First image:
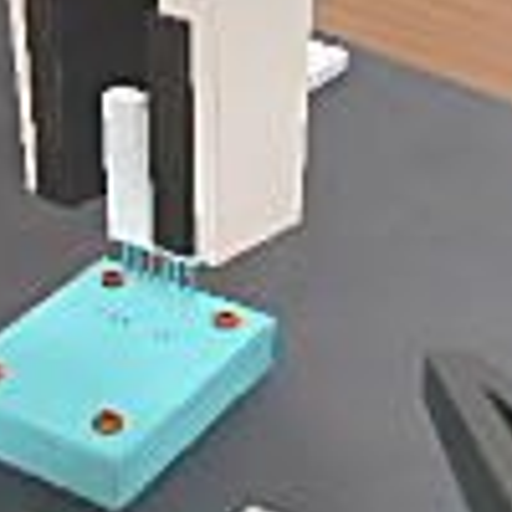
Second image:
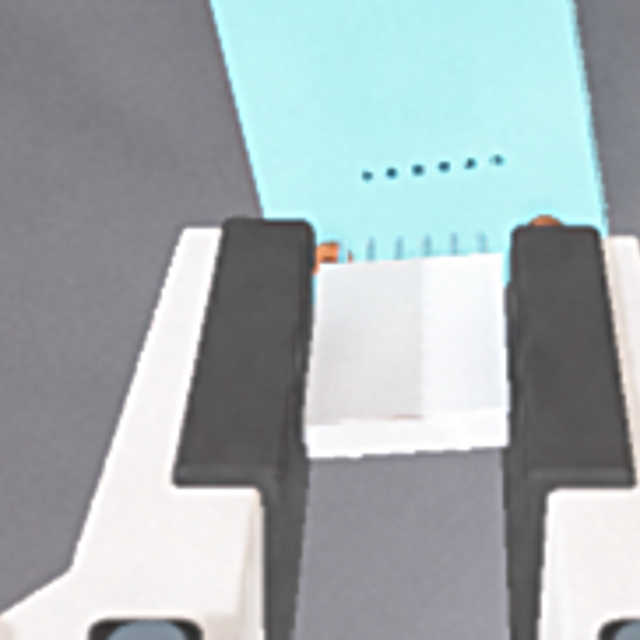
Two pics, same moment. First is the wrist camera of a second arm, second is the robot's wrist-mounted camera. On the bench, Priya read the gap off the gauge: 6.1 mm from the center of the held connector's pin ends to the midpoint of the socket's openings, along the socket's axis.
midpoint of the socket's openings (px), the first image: (133, 324)
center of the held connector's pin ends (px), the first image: (159, 284)
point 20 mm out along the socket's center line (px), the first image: (136, 209)
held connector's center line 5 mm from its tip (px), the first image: (158, 255)
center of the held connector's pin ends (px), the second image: (412, 238)
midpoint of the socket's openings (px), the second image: (431, 169)
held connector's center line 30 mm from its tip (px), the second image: (407, 433)
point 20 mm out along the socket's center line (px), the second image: (414, 283)
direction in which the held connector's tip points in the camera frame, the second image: [-0.07, -0.44, 0.89]
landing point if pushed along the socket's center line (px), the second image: (417, 205)
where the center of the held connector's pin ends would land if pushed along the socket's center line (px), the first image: (158, 317)
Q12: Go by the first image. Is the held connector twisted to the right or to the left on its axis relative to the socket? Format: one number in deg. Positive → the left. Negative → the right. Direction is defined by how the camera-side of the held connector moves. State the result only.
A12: 6
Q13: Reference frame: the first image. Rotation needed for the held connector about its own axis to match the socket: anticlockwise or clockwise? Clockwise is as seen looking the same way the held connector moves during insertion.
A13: anticlockwise
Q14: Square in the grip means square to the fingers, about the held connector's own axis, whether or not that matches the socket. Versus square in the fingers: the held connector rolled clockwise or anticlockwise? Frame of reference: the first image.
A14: anticlockwise
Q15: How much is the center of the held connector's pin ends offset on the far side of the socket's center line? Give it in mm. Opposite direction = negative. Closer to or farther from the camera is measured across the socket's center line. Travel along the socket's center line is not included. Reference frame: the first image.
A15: 2.1
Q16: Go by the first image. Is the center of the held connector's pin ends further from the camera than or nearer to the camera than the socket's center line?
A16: further
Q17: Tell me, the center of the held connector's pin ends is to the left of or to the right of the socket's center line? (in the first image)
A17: right
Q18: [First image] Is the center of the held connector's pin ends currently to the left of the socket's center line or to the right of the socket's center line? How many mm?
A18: right, 3.7 mm
